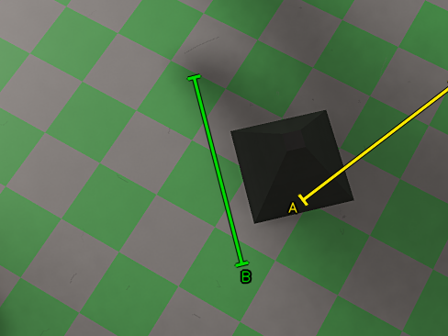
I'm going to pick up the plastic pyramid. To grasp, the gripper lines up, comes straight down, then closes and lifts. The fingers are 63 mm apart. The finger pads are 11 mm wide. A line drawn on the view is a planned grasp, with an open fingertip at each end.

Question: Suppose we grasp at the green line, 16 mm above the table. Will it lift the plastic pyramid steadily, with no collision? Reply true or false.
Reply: false
